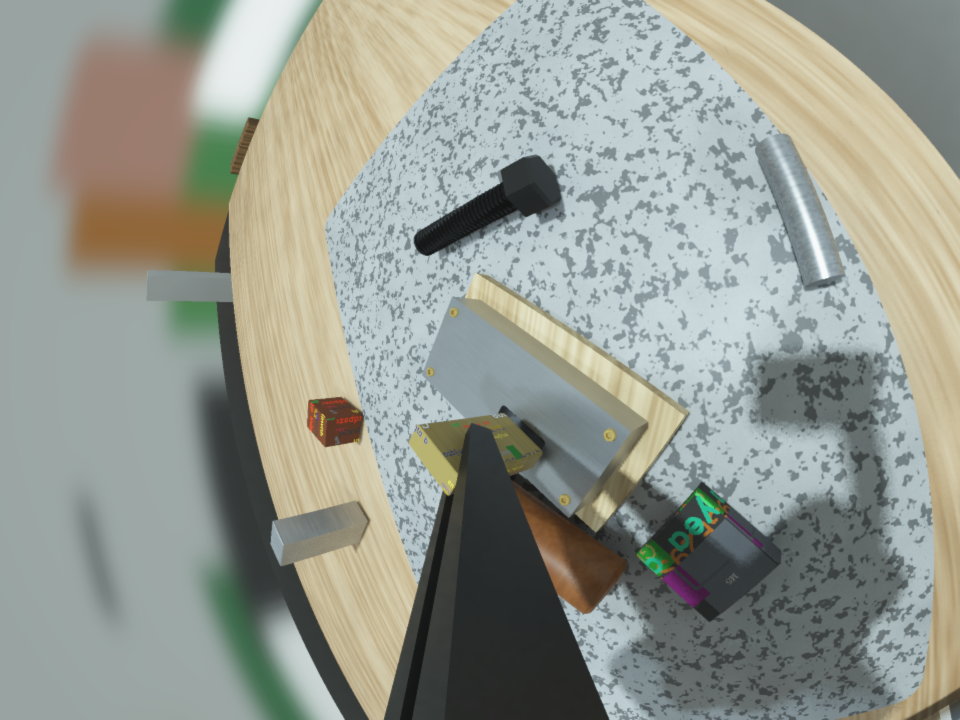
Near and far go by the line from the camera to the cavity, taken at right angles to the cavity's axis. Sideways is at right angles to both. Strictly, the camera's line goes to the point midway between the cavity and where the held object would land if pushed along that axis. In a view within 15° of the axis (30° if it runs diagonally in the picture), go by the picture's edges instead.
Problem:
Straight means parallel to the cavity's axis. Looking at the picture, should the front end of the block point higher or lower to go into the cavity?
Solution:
higher
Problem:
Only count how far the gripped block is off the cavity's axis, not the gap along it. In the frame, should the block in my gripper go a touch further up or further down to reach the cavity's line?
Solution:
up
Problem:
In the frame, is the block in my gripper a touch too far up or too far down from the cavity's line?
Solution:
down
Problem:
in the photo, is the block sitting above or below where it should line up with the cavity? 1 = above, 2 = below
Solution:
2
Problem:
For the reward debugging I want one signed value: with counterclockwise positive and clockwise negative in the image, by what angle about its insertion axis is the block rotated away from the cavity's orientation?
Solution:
-2°
